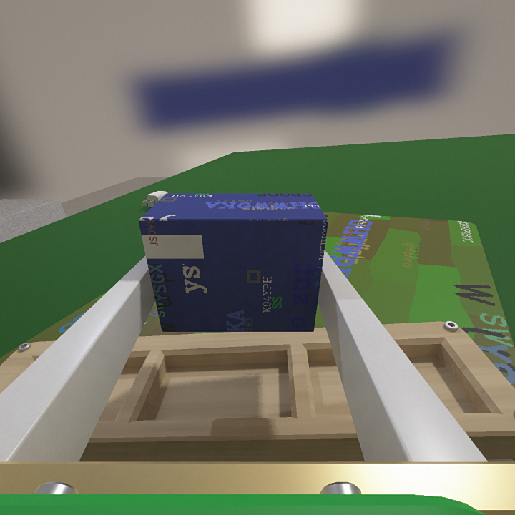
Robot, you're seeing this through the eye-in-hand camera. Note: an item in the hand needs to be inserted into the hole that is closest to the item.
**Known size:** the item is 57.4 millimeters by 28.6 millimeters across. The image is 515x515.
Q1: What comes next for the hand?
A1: Swing the item's rear end 6 degrees left and 2 degrees away from the camera, pivoting on its bottom. Twist it 3 degrees clockwise, as seen from its rear end. Move the item 15.1 mm left and 7.4 mm toward the camera. Then push it straight in.

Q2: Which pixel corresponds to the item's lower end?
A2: [239, 308]

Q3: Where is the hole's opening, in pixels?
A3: [218, 379]

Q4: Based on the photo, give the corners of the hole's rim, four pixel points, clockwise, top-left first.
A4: [163, 353], [286, 347], [291, 413], [135, 417]

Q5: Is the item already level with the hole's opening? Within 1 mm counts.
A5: no

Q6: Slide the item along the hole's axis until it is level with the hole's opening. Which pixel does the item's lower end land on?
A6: [248, 357]
